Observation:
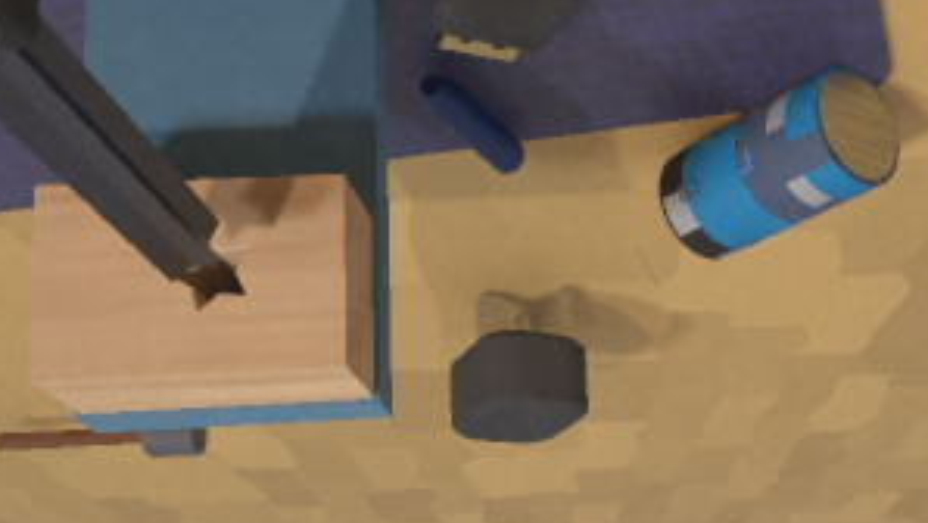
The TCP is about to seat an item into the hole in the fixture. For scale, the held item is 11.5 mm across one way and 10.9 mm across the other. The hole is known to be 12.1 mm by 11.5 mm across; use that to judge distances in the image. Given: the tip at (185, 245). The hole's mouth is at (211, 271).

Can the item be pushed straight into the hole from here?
Yes. It's lined up and straight, so push it straight in.

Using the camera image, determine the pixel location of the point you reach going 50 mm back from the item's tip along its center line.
(19, 74)

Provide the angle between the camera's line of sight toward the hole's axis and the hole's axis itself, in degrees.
28°

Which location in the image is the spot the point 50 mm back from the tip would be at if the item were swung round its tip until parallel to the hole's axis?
(21, 74)

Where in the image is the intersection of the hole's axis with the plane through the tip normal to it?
(185, 244)

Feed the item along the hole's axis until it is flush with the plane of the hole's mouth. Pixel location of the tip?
(212, 272)
